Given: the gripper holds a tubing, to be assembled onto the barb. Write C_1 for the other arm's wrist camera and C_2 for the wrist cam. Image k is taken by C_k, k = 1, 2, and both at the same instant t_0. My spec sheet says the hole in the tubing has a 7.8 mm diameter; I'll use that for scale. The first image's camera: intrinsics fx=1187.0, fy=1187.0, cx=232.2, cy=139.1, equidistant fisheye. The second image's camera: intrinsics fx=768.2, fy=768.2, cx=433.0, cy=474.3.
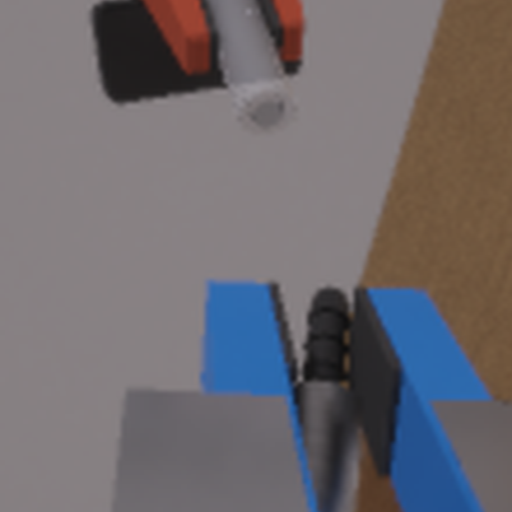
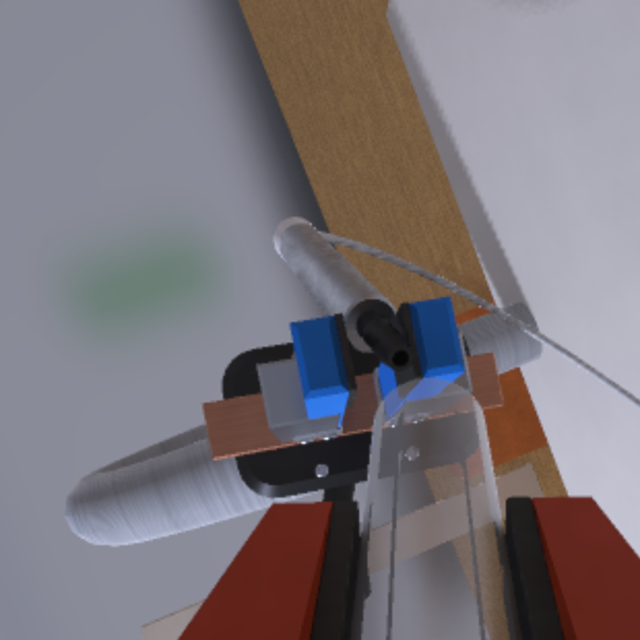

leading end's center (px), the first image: (267, 113)
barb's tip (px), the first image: (330, 298)
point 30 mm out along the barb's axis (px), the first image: (342, 175)
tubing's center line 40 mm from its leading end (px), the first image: (231, 9)
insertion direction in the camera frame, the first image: [-0.13, 0.67, -0.73]
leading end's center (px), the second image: (429, 428)
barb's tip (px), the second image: (400, 358)
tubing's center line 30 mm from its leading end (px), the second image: (434, 590)
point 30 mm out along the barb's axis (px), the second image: (453, 418)
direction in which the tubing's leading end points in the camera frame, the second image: [-0.02, -0.51, 0.86]
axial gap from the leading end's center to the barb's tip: 67 mm
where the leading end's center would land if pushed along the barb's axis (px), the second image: (308, 277)
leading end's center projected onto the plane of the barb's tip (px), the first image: (226, 356)
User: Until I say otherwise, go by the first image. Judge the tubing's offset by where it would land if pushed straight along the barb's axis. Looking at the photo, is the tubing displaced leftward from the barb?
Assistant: Yes
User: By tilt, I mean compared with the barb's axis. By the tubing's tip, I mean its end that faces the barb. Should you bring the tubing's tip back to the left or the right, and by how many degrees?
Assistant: The left, 19°
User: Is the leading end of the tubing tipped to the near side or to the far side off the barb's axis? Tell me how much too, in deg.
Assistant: near side, 1 degree
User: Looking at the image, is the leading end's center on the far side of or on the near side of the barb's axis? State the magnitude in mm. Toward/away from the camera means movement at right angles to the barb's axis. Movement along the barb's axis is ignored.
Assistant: far side, 20 mm
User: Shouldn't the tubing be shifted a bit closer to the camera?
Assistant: Yes
